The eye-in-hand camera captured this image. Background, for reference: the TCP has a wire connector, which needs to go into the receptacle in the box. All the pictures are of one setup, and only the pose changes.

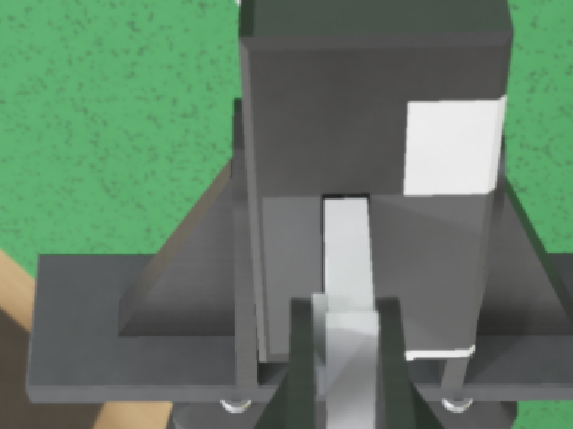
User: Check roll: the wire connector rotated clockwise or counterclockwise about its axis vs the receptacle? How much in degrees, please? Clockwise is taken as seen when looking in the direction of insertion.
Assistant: 0.0°

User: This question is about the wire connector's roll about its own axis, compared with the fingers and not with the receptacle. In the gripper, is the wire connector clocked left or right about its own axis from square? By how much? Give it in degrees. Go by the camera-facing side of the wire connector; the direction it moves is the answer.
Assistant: 0.0°

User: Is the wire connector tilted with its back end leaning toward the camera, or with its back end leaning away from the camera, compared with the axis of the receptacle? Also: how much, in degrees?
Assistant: 0.0°

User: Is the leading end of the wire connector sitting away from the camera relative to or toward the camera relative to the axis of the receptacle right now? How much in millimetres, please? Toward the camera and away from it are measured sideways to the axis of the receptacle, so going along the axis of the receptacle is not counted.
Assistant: 0.0 mm
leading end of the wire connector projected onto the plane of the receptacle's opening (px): (345, 247)

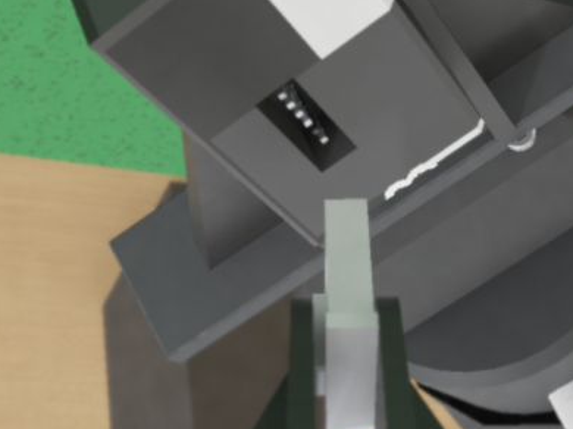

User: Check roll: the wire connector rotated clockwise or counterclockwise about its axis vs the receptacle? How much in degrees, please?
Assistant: clockwise, 31.1°

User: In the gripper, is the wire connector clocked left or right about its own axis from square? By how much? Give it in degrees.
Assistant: 0.0°

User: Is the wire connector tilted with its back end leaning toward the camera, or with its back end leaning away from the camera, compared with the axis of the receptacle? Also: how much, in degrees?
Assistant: toward, 13.1°

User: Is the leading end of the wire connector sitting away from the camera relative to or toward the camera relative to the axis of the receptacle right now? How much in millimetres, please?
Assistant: away, 5.7 mm
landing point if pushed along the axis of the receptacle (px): (304, 165)

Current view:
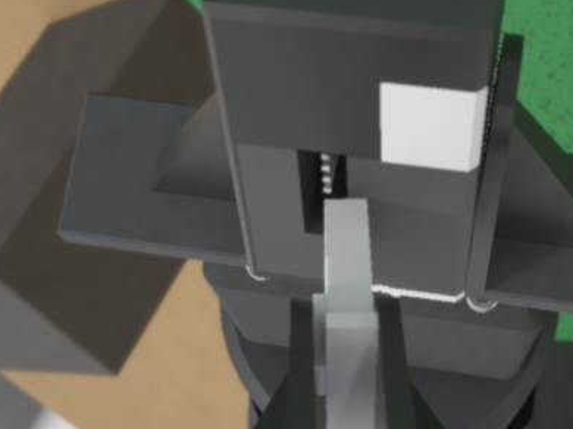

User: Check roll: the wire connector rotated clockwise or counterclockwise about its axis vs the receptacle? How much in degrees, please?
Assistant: clockwise, 1.0°

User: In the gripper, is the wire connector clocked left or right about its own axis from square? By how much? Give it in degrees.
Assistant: 0.0°

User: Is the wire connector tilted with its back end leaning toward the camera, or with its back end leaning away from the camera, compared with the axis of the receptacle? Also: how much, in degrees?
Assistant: toward, 16.0°

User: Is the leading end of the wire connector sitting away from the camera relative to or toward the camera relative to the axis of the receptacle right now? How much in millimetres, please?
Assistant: away, 5.9 mm
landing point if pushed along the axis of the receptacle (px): (348, 231)

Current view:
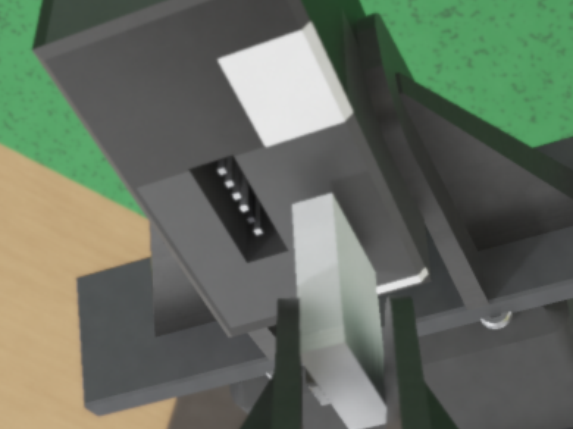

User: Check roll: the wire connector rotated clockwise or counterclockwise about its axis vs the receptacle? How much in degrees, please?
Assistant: clockwise, 0.9°

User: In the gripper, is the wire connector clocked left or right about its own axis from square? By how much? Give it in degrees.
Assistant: left, 19.7°

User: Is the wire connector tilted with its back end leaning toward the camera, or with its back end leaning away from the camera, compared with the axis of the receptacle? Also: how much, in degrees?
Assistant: away, 6.1°

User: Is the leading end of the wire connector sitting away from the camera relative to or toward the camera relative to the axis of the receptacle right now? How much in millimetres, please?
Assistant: away, 1.7 mm
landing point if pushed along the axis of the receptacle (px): (334, 221)
